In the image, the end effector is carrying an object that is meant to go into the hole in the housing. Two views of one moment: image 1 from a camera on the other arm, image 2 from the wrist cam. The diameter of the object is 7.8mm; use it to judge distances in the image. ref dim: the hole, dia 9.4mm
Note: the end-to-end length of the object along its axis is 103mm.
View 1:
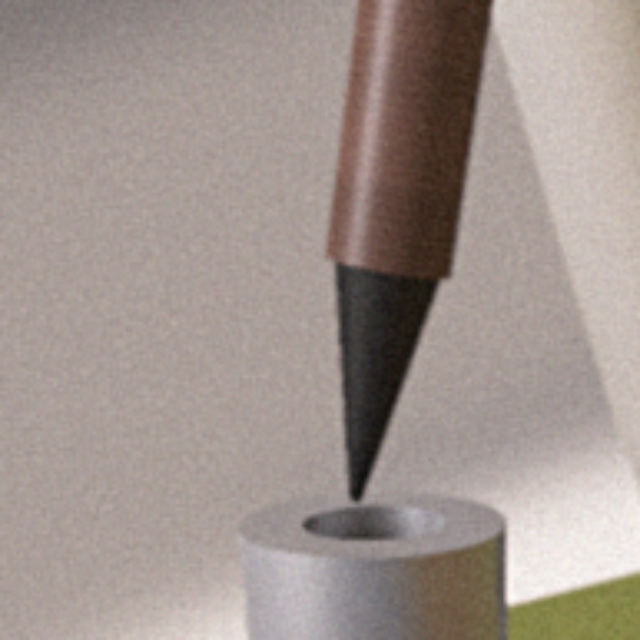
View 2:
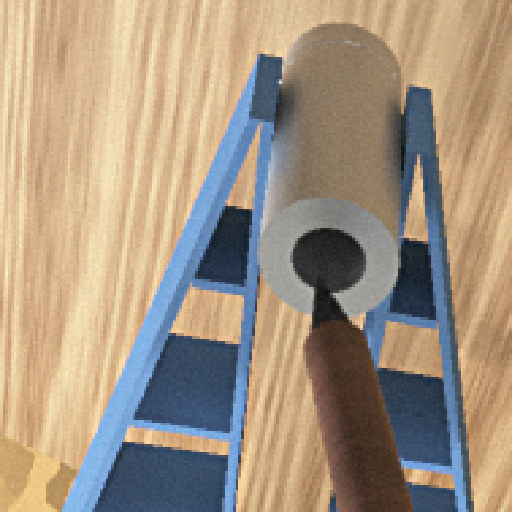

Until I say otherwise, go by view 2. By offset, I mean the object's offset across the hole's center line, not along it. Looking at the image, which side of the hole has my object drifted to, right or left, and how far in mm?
Left, 1.0 mm
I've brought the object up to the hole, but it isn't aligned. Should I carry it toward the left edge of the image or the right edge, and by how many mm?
The right edge, 1.0 mm
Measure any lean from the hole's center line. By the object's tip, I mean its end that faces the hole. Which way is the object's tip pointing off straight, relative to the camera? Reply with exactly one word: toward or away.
away
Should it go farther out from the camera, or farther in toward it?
Farther in toward the camera, 1.7 mm.
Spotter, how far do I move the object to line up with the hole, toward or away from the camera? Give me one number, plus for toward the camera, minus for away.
+1.7 mm
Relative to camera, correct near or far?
Near
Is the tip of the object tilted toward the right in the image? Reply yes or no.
no
